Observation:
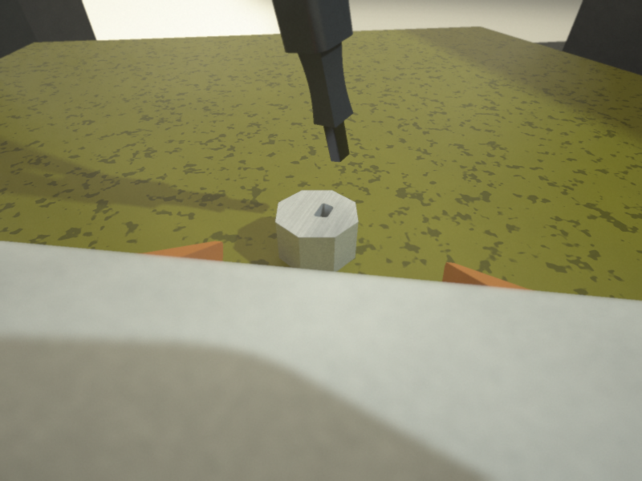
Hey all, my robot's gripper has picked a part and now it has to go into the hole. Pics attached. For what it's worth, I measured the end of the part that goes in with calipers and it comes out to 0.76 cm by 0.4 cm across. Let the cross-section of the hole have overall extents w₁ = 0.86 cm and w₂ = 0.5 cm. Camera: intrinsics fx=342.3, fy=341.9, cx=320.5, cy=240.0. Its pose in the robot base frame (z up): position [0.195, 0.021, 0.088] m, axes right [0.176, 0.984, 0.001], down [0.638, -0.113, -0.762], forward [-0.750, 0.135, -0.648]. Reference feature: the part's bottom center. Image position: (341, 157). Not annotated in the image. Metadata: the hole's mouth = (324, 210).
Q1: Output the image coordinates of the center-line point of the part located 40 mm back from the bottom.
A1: (317, 34)
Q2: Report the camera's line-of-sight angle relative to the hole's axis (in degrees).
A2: 55°
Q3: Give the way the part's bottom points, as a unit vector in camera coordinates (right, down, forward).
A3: [0.21, 0.70, 0.68]
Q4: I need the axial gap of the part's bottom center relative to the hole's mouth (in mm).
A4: 13.4 mm
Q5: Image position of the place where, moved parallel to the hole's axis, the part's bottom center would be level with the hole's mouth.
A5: (339, 188)
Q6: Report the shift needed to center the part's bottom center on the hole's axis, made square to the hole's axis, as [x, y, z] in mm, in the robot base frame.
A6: [13.5, -8.6, 0.0]
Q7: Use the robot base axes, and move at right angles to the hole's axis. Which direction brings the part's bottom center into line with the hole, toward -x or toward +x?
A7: +x
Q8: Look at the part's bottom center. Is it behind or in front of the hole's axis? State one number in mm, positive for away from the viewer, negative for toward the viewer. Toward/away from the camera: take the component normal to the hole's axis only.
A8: +15.0
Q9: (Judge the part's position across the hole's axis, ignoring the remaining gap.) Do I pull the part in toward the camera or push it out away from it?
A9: Pull it in toward the camera, 15.0 mm.
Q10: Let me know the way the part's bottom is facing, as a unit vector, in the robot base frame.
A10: [-0.02, 0.22, -0.98]
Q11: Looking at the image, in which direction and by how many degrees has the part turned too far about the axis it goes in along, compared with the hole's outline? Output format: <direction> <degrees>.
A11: clockwise 18
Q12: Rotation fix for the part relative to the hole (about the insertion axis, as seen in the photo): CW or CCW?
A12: CCW
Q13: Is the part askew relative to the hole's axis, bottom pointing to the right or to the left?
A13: Right
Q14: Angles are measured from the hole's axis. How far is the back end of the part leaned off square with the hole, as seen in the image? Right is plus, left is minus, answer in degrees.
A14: -12°
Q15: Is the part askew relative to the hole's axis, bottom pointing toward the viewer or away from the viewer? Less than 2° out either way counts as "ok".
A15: Away
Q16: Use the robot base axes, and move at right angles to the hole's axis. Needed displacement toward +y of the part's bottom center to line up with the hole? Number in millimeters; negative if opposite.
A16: -8.6
